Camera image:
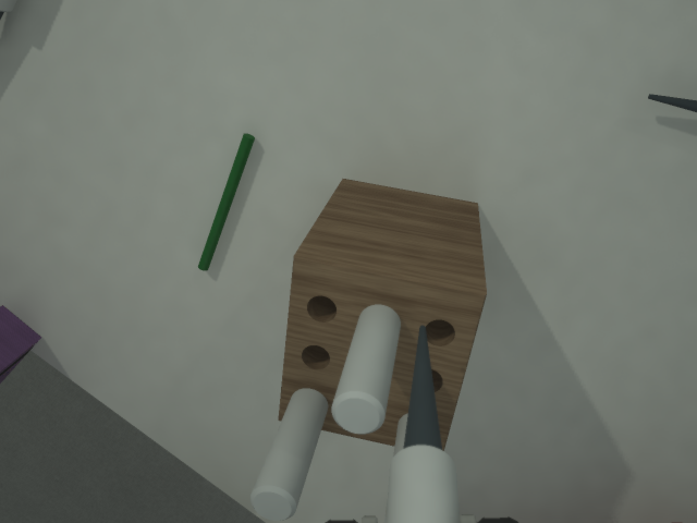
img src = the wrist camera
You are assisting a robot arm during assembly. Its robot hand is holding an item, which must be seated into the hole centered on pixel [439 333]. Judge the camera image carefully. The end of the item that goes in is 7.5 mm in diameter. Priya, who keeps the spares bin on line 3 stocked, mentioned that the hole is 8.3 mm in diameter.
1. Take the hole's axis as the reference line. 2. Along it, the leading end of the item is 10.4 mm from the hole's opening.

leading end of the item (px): [422, 327]
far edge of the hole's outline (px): [438, 346]
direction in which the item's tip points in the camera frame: [0.10, -0.42, 0.90]
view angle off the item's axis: 31 deg
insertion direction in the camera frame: [0.16, -0.42, 0.89]
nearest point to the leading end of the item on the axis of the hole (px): [438, 355]
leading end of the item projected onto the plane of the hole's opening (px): [424, 307]
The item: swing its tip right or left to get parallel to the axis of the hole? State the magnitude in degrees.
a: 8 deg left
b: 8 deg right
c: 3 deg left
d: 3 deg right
d
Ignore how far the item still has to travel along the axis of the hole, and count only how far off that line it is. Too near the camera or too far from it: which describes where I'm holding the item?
Too near the camera.
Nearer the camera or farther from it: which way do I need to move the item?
Farther from it.
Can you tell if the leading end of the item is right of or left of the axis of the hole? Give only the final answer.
left
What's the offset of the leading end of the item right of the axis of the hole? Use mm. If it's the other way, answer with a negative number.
-4.4
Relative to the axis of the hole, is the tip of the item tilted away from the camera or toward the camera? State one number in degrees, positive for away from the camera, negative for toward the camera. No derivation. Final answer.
0
